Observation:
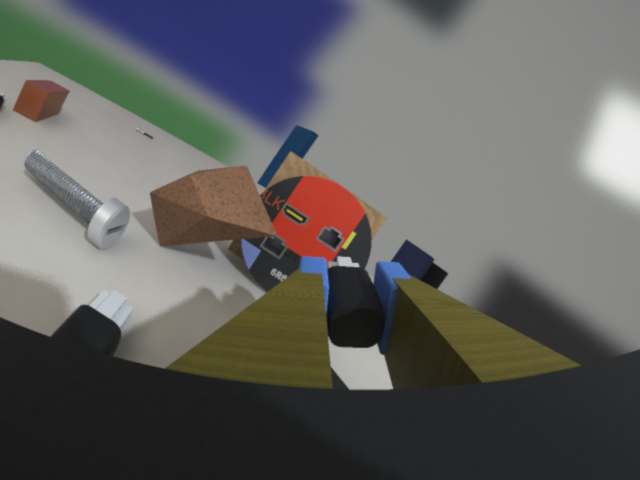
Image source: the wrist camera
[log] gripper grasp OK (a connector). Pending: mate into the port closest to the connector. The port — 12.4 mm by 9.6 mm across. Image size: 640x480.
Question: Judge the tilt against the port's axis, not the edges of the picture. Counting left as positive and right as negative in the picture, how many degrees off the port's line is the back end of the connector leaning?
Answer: 1.5°

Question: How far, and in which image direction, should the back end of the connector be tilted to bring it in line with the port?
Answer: 1.5° to the right

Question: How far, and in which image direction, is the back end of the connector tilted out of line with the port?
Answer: 1.5° to the left

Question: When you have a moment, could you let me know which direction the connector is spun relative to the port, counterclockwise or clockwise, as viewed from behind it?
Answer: Counterclockwise

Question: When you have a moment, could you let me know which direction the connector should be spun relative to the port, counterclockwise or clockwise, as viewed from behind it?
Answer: Clockwise

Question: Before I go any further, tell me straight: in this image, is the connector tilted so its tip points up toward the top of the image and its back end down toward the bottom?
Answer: Yes

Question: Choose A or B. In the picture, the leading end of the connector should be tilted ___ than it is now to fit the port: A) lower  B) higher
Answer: A
